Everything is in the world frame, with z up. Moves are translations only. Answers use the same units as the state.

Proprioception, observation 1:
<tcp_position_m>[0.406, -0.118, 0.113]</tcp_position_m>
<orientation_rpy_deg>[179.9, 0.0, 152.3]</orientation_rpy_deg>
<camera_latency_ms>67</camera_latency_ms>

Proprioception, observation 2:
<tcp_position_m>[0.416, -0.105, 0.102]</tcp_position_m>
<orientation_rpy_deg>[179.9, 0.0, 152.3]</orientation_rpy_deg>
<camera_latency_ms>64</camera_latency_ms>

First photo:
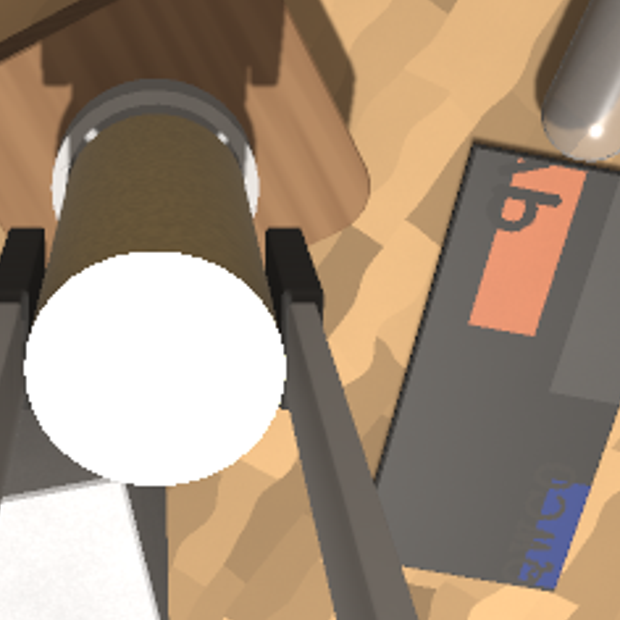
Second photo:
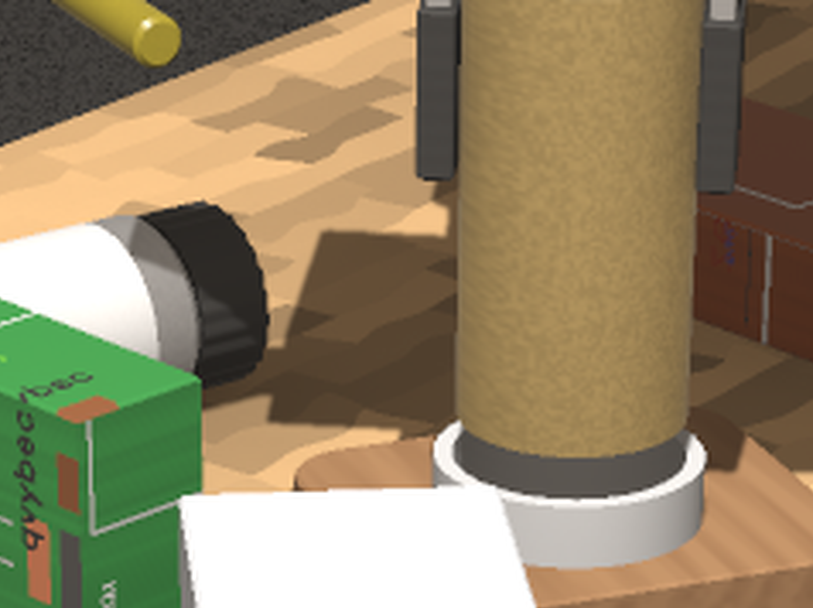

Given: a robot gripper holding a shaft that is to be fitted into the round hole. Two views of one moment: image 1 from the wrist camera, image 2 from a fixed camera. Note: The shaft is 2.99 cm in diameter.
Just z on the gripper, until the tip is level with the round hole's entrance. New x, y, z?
[0.416, -0.105, 0.097]

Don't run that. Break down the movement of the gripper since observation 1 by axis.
[0.010, 0.013, -0.011]

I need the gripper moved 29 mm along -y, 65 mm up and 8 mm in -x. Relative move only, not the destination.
[-0.008, -0.029, 0.065]

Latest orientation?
[179.9, 0.0, 152.3]
